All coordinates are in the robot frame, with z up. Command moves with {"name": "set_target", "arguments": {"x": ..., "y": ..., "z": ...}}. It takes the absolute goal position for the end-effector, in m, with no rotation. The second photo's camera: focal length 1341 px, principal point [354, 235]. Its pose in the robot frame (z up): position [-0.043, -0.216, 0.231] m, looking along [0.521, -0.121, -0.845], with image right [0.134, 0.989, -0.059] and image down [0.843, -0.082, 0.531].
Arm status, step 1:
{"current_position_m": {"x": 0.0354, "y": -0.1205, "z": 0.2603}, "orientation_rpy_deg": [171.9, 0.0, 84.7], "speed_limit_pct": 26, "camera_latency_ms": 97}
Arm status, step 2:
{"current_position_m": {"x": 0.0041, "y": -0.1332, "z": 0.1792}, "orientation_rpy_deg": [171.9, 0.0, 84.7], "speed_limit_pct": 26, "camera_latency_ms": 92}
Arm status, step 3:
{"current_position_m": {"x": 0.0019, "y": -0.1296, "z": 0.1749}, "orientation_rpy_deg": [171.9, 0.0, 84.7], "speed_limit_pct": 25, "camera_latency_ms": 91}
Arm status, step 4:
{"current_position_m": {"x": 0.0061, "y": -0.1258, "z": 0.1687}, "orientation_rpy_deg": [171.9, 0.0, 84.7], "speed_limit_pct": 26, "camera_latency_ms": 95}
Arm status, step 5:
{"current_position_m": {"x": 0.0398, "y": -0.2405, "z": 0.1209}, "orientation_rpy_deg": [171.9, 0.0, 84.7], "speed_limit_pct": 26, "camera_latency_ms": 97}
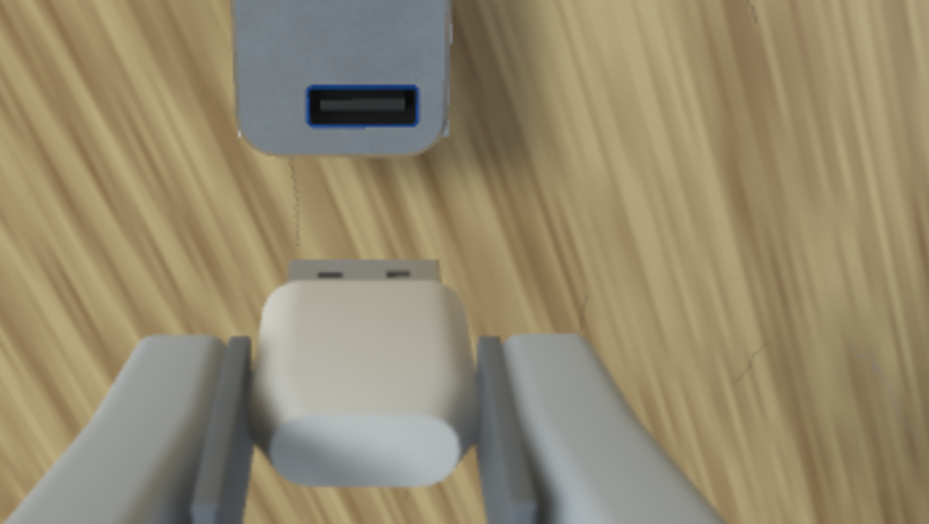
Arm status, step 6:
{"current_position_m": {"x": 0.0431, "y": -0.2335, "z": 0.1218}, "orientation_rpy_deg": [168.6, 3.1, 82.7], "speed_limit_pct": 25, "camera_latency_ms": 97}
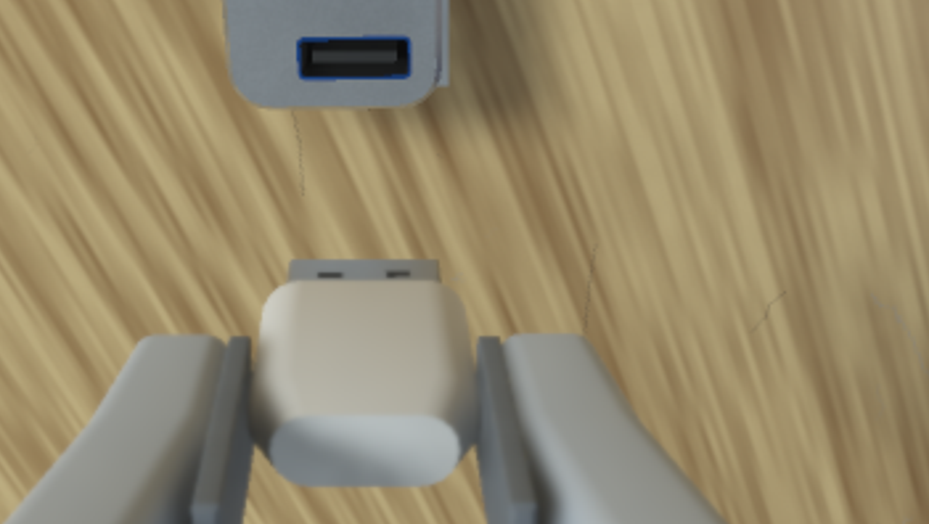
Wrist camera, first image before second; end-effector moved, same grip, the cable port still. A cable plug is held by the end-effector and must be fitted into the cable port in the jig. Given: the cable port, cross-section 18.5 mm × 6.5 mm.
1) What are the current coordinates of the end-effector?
{"x": 0.0431, "y": -0.2335, "z": 0.1218}

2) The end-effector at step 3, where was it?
{"x": 0.0019, "y": -0.1296, "z": 0.1749}

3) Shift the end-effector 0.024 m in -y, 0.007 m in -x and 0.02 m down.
{"name": "set_target", "arguments": {"x": 0.0361, "y": -0.2575, "z": 0.1018}}
